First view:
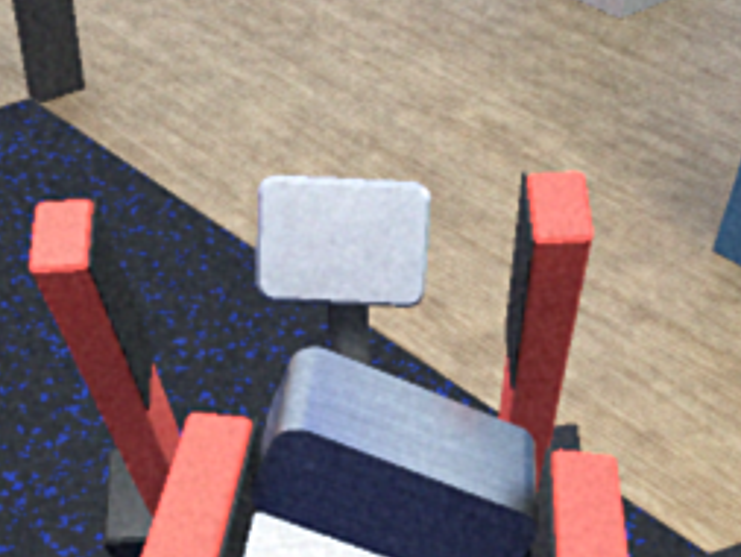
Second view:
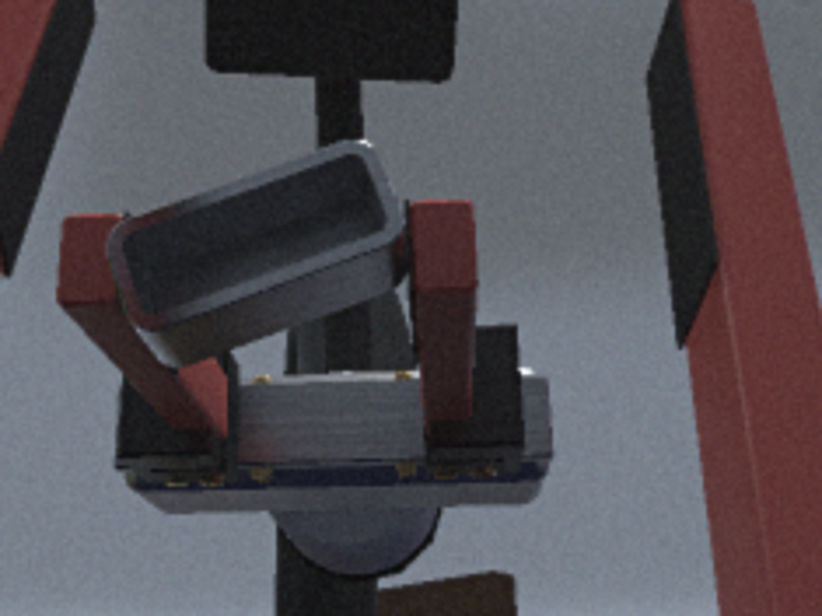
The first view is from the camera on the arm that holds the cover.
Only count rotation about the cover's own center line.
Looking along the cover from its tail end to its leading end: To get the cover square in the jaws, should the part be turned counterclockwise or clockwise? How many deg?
Counterclockwise, 19 deg
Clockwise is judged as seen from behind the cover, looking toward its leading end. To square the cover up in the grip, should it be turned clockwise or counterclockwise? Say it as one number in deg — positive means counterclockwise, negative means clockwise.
19
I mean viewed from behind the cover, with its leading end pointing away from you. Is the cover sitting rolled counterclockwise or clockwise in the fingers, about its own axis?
Clockwise
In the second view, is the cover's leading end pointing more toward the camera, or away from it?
Toward
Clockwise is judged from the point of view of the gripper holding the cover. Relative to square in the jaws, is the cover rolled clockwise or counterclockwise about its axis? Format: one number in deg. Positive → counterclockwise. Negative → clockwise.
-19
